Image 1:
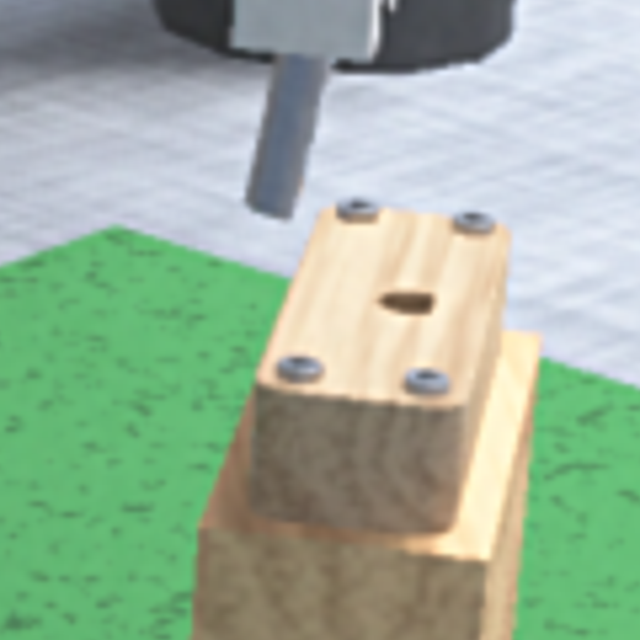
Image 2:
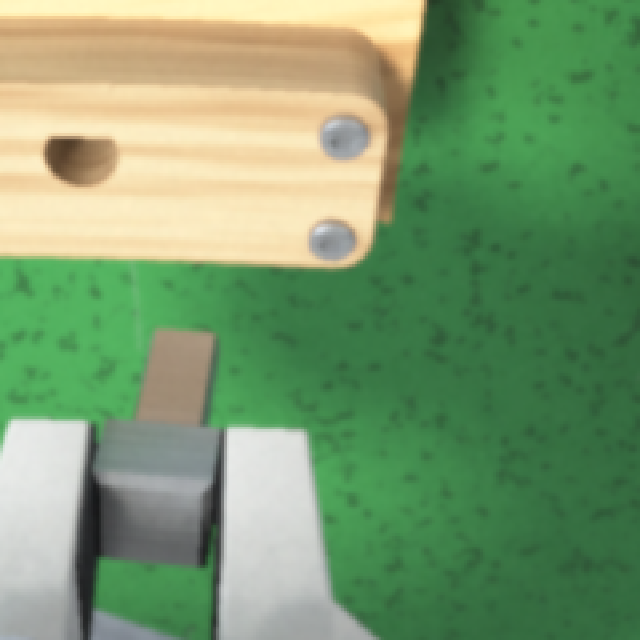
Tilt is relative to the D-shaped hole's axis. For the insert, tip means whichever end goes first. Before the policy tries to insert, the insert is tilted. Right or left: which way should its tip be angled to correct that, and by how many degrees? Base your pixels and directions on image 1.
Right, 8.6 degrees

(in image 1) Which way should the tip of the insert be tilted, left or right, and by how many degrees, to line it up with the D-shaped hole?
Right, 8.6 degrees

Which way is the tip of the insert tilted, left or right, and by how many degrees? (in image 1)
Left, 8.6 degrees

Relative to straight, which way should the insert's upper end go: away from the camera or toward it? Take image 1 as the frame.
Its upper end should go toward the camera.

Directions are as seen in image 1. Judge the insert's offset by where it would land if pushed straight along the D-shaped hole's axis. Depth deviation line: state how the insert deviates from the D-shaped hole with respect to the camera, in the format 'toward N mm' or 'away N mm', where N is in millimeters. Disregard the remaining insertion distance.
toward 12 mm

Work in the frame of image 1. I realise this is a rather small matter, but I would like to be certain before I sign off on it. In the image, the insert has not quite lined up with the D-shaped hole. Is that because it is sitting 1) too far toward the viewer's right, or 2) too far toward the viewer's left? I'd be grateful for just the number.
2

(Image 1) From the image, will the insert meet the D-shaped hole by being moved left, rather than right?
No

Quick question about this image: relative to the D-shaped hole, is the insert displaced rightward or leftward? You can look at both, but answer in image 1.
It's displaced leftward.
